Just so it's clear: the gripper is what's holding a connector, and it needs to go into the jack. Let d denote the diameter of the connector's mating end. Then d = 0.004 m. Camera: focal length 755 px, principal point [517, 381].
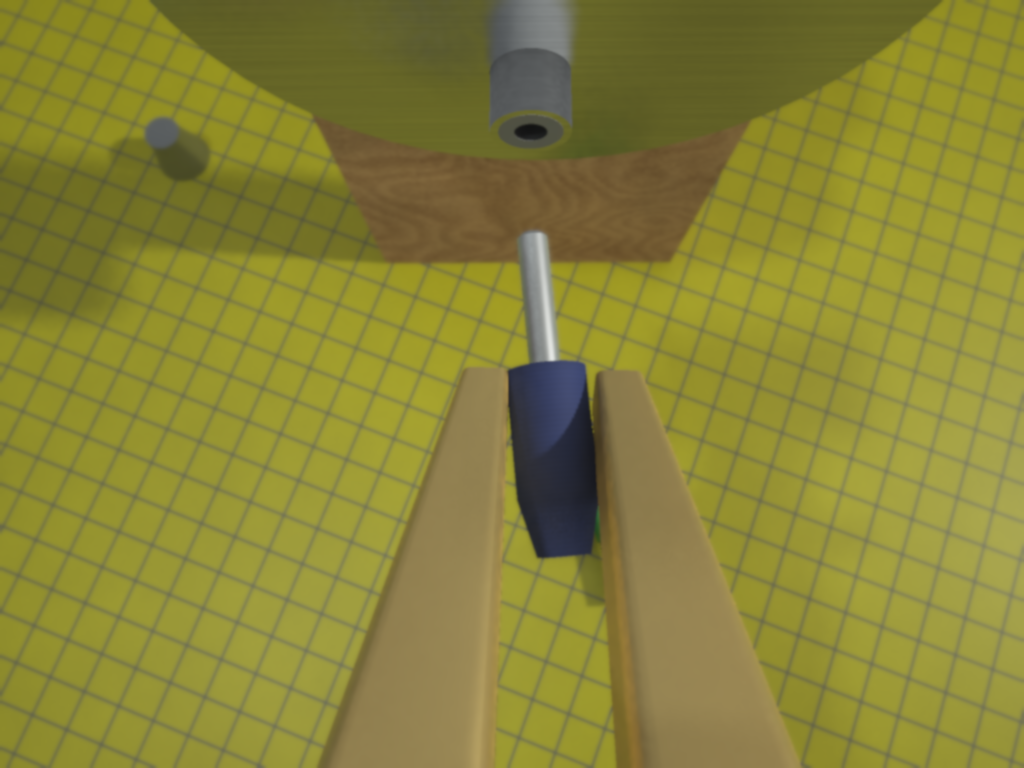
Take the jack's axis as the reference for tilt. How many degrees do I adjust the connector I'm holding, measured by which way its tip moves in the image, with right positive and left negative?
5°
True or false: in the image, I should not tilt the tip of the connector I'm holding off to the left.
True
